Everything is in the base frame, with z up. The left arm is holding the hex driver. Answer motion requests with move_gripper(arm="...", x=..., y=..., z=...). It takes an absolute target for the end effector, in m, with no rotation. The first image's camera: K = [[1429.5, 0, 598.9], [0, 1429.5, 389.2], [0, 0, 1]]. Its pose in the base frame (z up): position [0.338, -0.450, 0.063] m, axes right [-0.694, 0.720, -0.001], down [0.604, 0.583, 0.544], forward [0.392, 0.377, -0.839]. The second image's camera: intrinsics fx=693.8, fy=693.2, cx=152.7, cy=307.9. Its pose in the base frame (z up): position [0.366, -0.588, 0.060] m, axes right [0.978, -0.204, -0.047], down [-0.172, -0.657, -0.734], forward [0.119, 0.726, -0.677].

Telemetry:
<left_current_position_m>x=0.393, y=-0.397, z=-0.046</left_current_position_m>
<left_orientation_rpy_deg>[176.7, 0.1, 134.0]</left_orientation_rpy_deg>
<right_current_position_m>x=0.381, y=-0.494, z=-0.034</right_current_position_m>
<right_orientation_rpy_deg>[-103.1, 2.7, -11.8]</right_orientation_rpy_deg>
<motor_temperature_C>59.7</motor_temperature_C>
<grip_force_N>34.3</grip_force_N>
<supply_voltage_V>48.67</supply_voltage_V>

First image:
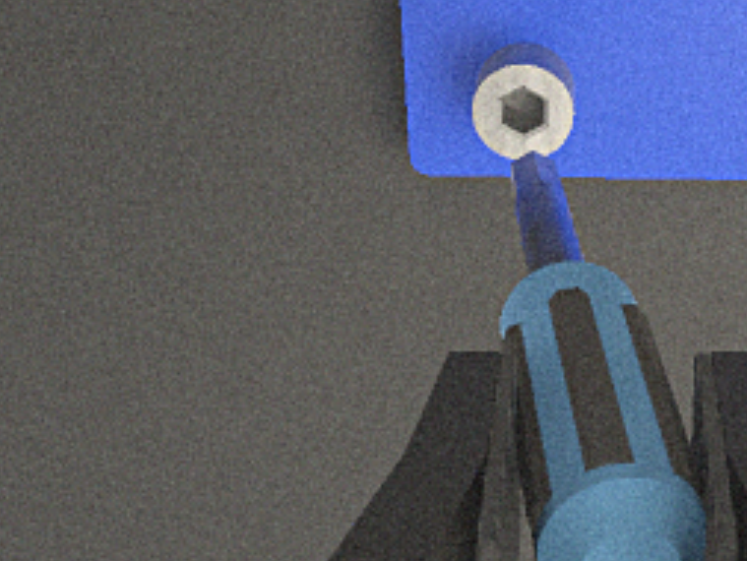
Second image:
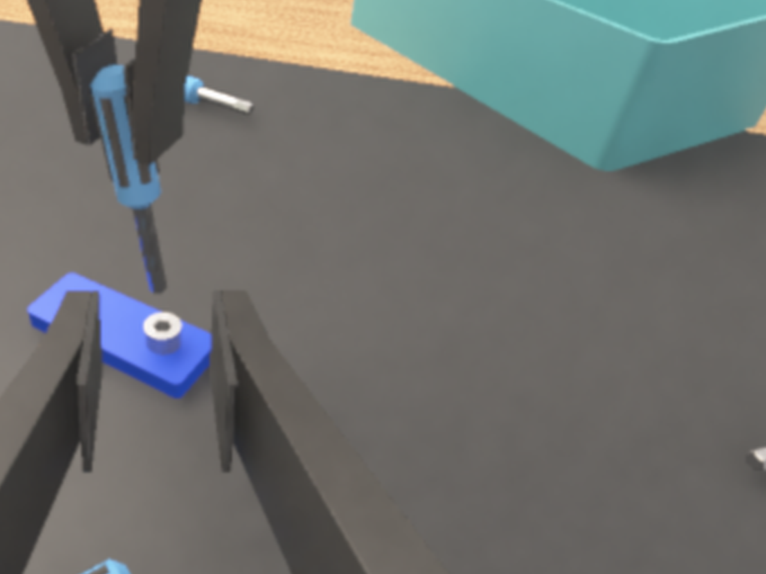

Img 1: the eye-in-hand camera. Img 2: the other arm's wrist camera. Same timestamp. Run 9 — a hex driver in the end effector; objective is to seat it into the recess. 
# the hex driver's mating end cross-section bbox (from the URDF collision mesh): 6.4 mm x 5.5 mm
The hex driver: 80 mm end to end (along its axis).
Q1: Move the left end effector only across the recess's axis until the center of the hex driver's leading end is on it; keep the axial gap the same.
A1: move_gripper(arm="left", x=0.393, y=-0.399, z=-0.046)

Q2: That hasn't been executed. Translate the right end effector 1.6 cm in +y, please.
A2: move_gripper(arm="right", x=0.381, y=-0.478, z=-0.034)
